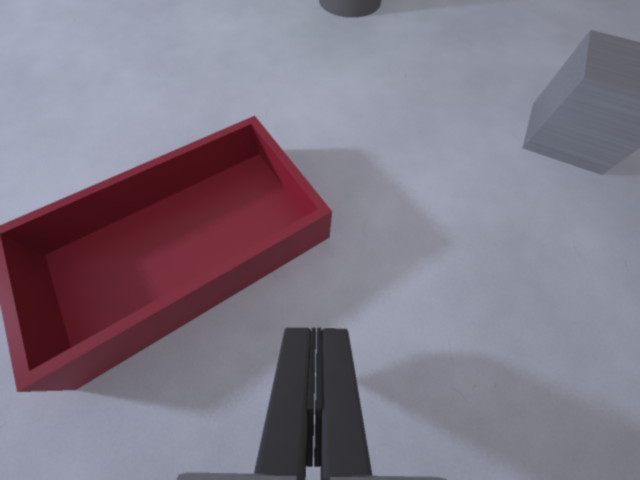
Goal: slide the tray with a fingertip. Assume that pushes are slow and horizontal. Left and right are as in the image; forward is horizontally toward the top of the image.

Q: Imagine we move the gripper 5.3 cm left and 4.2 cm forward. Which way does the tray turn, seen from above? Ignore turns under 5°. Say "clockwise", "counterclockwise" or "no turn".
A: no turn
